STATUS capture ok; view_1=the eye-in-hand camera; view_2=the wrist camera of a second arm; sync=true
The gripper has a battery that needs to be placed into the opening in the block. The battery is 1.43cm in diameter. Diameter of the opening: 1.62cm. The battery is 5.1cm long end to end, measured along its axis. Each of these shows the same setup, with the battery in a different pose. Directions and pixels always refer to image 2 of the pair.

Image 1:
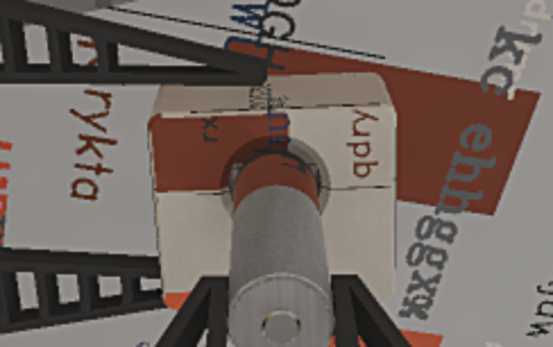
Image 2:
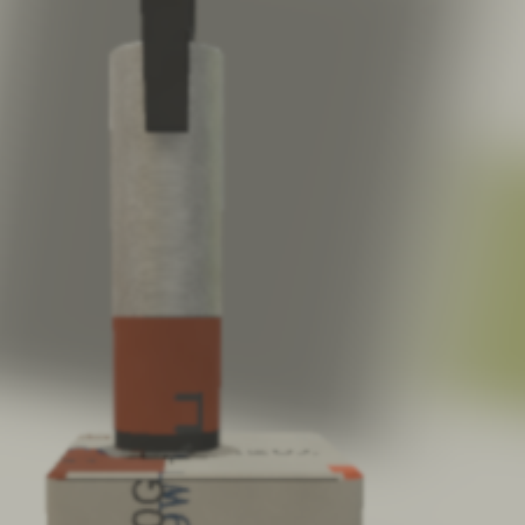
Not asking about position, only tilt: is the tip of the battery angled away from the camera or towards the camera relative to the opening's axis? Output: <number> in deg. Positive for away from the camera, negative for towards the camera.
0
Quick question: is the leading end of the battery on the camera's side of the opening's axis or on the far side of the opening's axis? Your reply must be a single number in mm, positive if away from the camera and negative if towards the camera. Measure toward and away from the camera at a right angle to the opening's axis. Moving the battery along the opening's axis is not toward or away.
0.0
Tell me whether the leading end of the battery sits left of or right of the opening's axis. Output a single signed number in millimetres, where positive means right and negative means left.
0.0
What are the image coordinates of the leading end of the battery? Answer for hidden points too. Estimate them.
[167, 448]

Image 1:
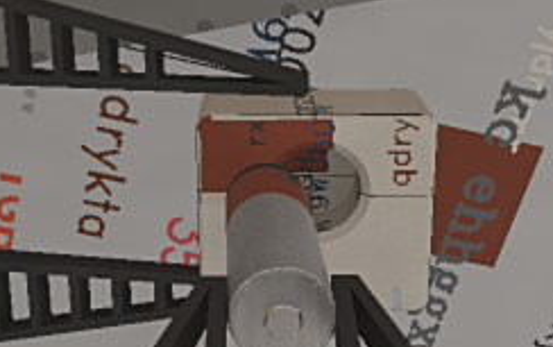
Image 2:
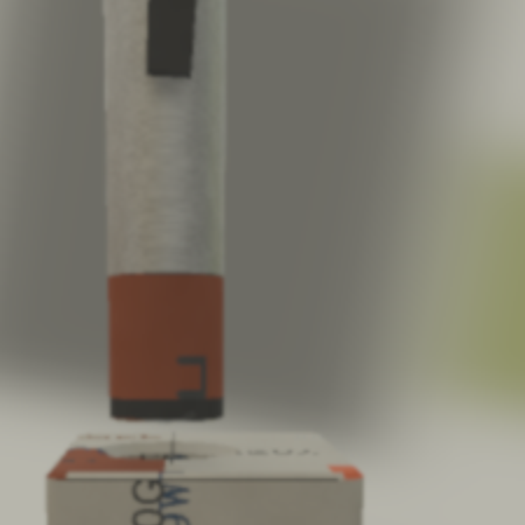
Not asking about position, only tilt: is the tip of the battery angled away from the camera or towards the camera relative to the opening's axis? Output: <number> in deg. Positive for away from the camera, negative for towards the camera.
-2
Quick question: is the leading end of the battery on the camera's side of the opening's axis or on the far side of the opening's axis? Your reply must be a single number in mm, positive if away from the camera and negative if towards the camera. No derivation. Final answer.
-9.1
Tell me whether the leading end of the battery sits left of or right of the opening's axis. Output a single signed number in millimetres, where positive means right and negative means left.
-0.1
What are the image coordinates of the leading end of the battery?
[166, 419]

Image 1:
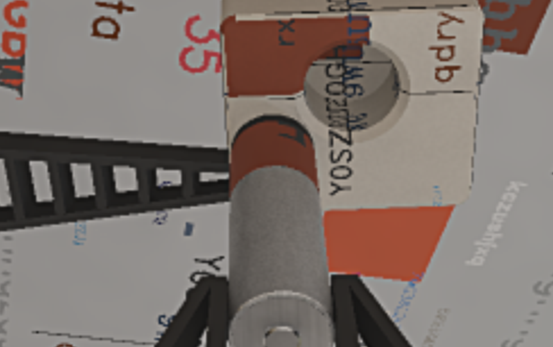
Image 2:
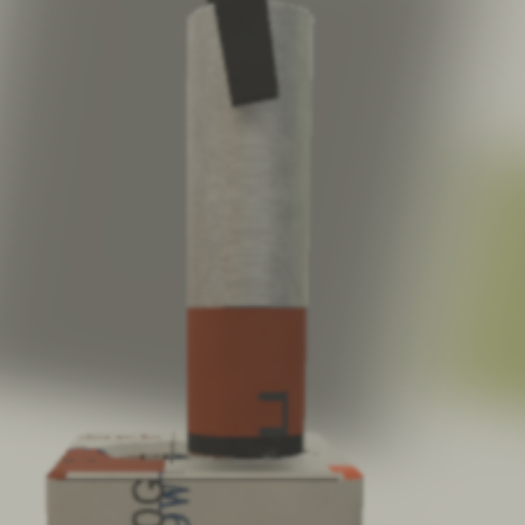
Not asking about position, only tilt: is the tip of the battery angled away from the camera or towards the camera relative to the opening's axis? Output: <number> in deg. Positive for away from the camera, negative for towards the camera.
-1
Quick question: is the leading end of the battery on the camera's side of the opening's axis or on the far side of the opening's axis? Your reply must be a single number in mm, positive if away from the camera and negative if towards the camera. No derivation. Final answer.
-13.4
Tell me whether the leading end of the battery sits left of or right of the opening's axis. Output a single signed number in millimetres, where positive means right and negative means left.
10.0
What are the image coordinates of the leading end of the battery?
[245, 453]

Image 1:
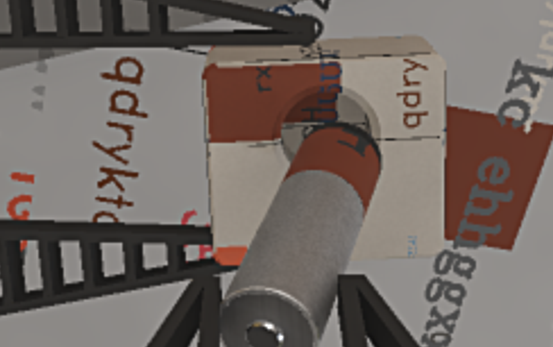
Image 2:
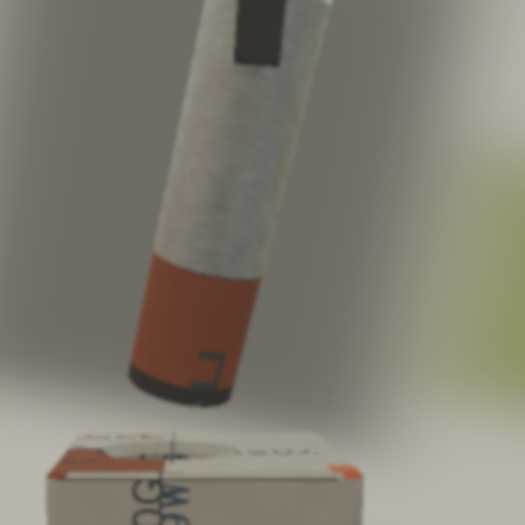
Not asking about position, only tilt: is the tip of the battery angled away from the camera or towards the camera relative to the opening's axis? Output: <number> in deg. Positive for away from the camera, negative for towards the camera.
16
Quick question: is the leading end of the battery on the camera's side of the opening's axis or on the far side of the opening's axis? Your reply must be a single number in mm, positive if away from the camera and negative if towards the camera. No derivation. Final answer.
1.9
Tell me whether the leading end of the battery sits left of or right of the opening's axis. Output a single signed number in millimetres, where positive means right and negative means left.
1.6
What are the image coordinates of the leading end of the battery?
[179, 387]

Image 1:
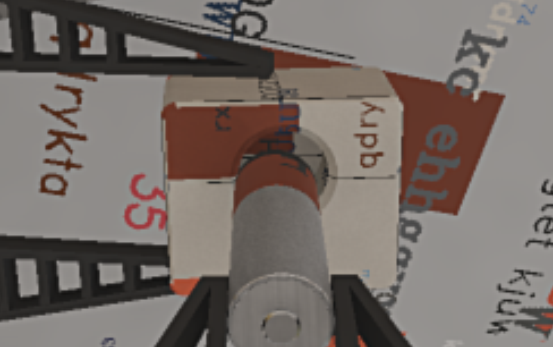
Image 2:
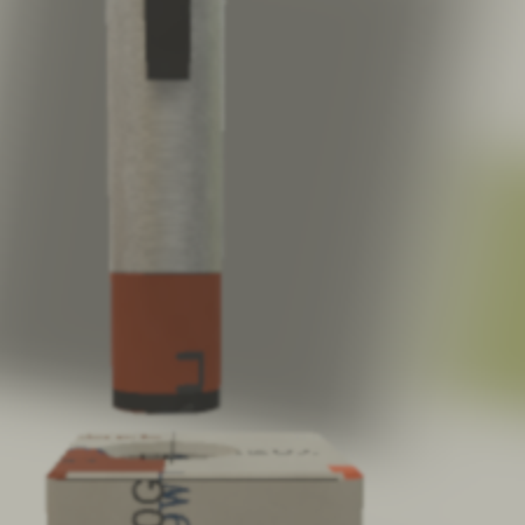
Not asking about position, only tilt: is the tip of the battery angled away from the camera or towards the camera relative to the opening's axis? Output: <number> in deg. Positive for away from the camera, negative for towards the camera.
3
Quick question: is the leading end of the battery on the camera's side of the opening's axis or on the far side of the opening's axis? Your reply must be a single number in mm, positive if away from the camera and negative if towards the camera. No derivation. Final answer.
-1.9
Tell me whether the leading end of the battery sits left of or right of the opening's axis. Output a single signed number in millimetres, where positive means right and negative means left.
-0.1
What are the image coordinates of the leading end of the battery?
[166, 408]
